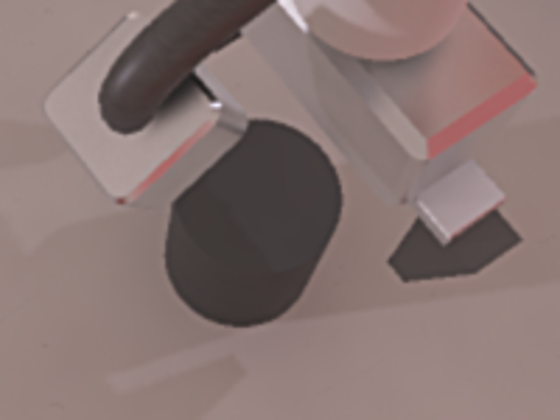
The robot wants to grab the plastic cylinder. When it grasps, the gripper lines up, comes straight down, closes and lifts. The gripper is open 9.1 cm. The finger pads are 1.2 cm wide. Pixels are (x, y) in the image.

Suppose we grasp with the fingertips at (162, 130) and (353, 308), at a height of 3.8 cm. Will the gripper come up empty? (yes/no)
no
